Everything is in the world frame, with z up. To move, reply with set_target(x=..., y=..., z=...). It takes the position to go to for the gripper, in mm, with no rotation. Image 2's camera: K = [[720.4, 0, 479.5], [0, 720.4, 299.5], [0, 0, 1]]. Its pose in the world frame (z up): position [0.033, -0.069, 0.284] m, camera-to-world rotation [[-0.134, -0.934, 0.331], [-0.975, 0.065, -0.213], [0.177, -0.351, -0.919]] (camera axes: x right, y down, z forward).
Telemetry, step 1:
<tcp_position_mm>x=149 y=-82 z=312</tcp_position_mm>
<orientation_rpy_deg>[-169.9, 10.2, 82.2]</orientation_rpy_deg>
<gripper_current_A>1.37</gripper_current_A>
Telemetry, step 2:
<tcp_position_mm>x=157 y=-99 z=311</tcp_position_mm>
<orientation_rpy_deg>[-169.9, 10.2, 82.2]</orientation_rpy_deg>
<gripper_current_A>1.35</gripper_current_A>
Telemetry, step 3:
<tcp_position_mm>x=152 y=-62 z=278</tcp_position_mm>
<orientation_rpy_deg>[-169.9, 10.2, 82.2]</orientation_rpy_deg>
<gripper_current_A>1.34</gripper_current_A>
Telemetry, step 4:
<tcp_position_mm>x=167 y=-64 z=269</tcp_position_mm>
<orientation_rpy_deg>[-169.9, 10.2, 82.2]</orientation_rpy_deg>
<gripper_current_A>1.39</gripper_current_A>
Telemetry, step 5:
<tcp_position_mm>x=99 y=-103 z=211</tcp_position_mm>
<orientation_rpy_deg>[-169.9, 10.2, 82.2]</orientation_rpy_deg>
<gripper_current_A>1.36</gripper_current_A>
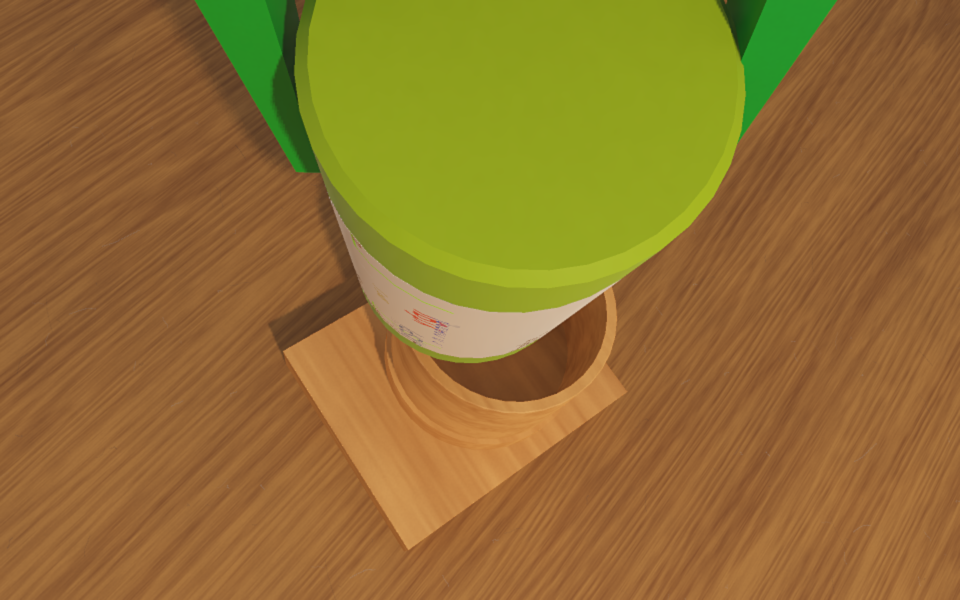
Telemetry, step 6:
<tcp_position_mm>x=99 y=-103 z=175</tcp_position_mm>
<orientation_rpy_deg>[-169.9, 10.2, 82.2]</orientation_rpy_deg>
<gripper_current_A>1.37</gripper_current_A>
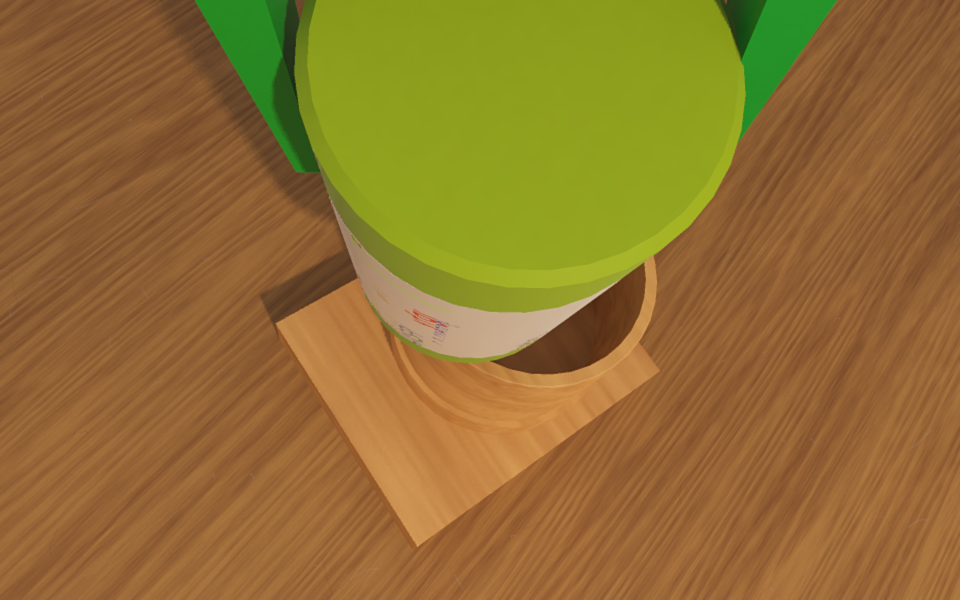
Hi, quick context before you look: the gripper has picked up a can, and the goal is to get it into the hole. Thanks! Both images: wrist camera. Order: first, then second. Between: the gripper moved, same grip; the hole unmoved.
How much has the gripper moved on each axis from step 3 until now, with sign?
x=-53 y=-41 z=-103
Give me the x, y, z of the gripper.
x=99 y=-103 z=175
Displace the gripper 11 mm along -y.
set_target(x=99, y=-114, z=175)
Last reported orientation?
[-169.9, 10.2, 82.2]
